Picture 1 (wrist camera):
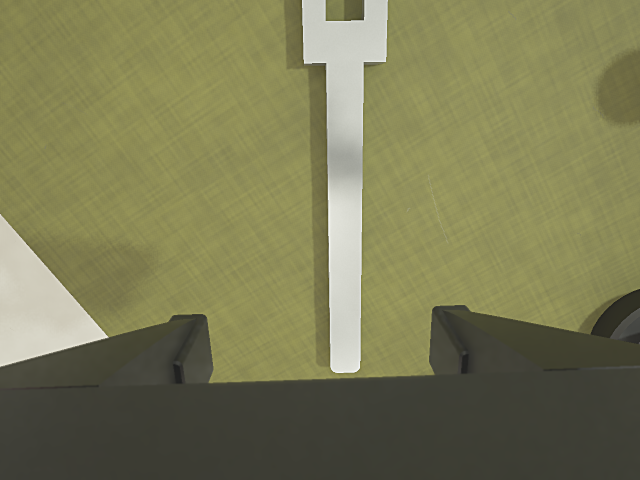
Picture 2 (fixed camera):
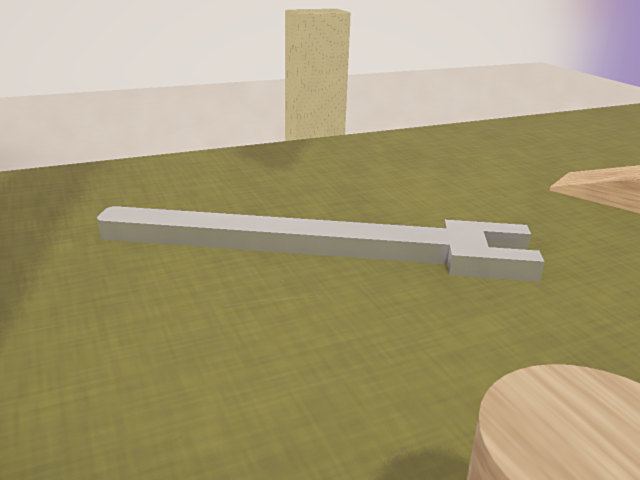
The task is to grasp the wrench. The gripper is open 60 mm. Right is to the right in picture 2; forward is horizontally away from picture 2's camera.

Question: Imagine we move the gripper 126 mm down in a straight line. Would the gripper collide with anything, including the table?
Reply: No.
